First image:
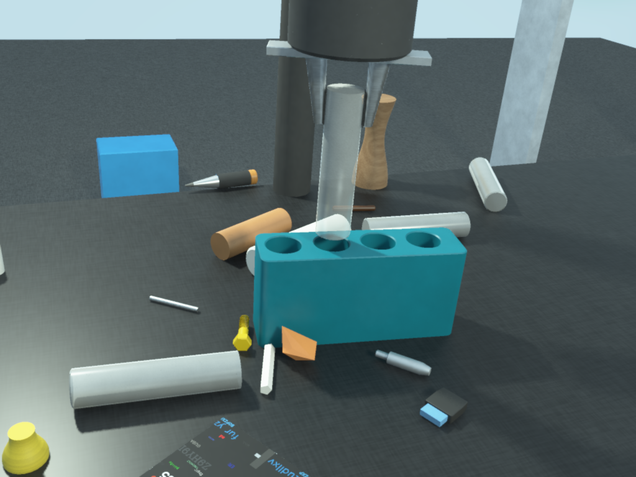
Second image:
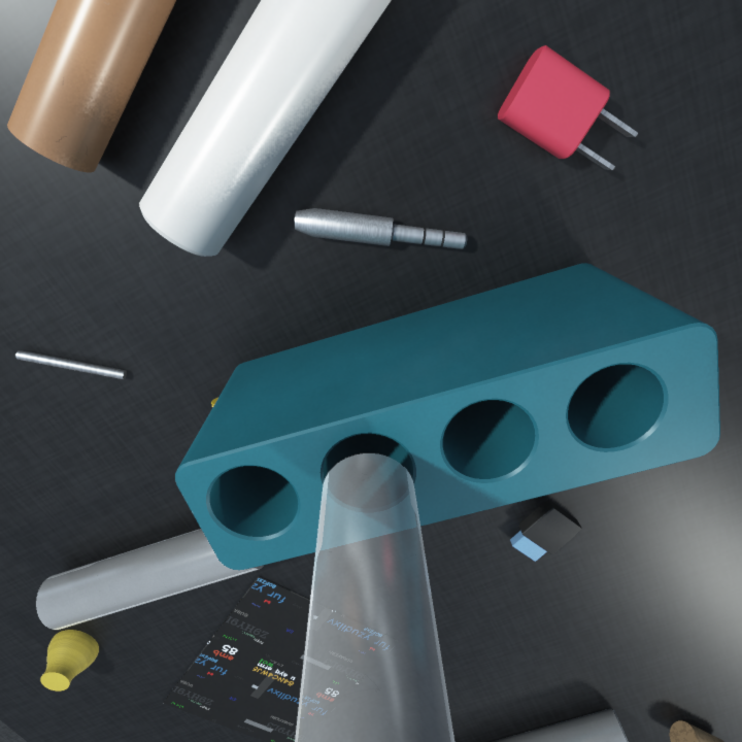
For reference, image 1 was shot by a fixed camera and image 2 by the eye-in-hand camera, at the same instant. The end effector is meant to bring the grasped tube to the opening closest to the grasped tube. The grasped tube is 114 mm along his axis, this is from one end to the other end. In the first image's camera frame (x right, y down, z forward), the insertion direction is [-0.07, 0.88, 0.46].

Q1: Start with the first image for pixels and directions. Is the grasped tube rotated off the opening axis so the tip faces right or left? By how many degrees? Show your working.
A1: Tip at (332, 233)
50 mm back along its center line: (338, 173)
If it were straight, that would be at (337, 173)
The difference has a component of 0.4 px right
At about 1.34 px/mm, that's 0.4 / 1.34 = 0.3 mm
Its rear end leans asin(0.3 / 50) = 0° that way
Answer: 0°
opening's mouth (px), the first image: (331, 242)
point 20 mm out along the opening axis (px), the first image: (333, 219)
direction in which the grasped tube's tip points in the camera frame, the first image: [-0.07, 0.88, 0.46]
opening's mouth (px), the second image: (368, 474)
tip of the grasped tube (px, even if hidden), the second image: (368, 490)
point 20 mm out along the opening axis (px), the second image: (369, 517)
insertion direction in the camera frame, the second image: [-0.01, -0.40, 0.92]
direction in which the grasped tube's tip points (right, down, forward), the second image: [-0.02, -0.40, 0.92]
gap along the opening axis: 8.3 mm
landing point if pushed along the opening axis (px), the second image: (368, 473)
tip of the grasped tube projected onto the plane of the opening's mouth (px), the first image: (331, 242)
